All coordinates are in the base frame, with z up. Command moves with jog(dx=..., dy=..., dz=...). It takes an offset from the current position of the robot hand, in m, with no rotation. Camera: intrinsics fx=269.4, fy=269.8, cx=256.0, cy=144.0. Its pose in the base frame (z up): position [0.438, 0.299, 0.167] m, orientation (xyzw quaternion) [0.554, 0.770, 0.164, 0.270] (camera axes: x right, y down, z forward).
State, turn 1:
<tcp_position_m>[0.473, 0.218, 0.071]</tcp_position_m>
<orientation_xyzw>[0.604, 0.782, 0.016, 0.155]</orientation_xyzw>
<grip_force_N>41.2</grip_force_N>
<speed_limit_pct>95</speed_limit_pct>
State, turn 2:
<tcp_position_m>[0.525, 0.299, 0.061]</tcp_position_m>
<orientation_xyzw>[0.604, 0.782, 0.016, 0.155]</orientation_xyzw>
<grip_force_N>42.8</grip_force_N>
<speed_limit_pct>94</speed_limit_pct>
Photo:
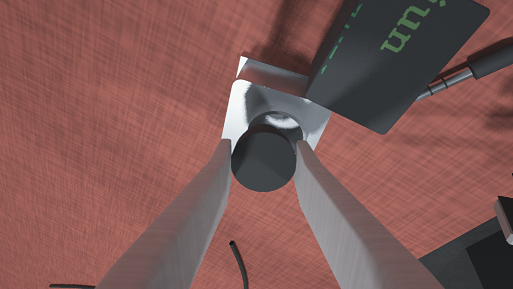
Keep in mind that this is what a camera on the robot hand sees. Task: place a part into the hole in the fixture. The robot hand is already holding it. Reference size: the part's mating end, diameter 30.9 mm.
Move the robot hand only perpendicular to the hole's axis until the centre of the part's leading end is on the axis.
jog(dx=-0.003, dy=0.007, dz=-0.001)
